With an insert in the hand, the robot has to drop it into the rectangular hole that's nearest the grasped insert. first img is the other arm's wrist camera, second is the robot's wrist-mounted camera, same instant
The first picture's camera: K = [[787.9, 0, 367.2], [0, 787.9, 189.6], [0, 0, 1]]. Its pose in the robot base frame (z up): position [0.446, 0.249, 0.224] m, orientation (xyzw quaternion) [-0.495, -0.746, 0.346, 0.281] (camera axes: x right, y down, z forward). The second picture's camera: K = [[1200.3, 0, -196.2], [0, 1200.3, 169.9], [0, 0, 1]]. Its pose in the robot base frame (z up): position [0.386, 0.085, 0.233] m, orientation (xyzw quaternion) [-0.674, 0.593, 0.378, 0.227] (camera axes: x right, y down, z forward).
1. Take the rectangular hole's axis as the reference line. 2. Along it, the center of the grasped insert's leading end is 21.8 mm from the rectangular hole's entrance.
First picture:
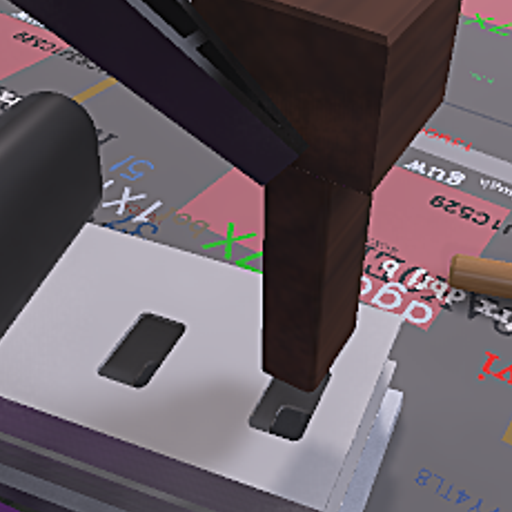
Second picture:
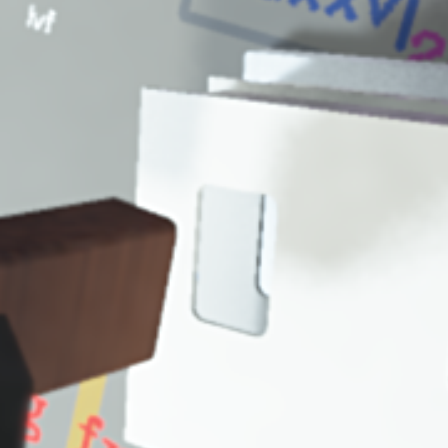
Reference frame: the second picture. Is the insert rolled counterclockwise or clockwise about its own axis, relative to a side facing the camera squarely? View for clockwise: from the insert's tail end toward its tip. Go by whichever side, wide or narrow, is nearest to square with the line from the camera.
Clockwise
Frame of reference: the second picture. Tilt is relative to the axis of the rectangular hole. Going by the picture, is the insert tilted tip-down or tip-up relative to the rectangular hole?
tip-down
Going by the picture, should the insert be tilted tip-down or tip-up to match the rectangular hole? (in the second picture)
tip-up
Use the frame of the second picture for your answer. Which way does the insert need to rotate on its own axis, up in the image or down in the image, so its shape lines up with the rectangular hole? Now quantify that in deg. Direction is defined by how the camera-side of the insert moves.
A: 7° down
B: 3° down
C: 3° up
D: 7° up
D
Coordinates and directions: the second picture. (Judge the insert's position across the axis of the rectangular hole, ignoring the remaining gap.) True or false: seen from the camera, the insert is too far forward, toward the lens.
False
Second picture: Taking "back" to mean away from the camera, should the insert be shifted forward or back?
forward
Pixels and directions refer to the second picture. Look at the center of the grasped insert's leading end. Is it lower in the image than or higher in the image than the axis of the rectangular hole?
Higher
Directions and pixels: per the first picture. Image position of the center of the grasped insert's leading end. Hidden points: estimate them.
(310, 348)
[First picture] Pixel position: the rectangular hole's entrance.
(291, 397)
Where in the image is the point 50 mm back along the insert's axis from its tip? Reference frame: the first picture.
(320, 200)
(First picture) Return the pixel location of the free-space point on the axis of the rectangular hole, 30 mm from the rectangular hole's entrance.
(293, 320)
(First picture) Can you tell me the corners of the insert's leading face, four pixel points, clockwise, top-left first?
(309, 308), (353, 327), (310, 393), (263, 371)
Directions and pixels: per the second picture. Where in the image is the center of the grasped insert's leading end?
(133, 278)
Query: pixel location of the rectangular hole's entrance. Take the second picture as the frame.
(231, 260)
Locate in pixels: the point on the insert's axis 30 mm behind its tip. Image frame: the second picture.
(8, 308)
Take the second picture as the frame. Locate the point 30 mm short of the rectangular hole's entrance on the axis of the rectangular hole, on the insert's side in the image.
(126, 295)
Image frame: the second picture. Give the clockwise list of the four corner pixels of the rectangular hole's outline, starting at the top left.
(197, 181), (277, 196), (267, 340), (189, 318)
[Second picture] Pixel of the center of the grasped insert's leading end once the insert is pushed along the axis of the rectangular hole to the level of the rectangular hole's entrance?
(207, 254)
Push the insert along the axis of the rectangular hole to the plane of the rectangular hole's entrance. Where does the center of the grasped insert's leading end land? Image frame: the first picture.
(307, 402)
